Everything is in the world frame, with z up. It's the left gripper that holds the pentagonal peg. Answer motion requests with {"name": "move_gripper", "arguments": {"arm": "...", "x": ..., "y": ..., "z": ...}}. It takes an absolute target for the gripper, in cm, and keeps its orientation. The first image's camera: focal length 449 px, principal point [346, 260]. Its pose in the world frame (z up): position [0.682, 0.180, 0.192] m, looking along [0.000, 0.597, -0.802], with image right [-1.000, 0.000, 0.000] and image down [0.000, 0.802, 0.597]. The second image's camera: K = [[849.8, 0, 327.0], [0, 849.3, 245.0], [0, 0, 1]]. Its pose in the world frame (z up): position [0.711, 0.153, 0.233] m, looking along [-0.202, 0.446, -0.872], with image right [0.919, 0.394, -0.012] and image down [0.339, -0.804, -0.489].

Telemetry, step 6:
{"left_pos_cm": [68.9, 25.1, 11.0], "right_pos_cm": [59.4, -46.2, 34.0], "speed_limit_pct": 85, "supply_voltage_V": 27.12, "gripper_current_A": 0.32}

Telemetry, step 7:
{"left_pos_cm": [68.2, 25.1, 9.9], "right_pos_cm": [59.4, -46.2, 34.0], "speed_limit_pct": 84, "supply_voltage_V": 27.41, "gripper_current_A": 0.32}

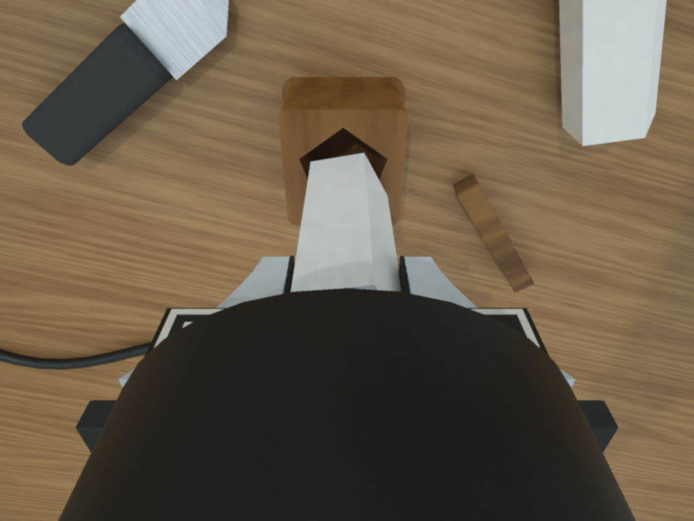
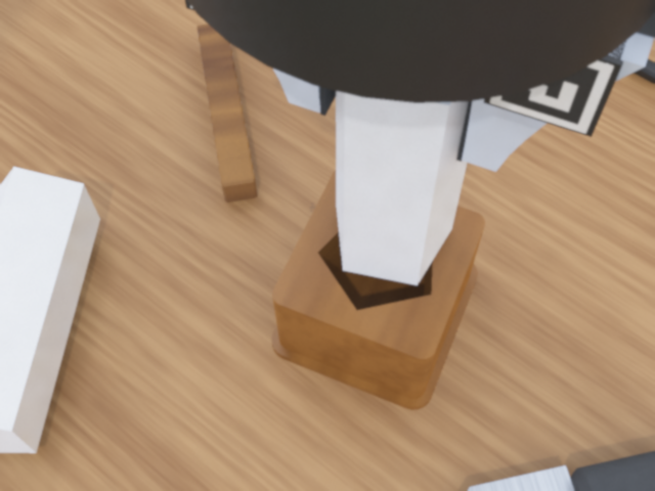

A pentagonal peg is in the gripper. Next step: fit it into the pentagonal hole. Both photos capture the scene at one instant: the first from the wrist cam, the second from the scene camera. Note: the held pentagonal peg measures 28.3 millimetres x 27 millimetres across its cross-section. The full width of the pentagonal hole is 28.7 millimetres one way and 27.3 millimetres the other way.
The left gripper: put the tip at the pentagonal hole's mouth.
{"name": "move_gripper", "arguments": {"arm": "left", "x": 68.2, "y": 24.5, "z": 9.8}}
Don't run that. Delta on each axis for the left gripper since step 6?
[-0.7, 0.0, -1.1]
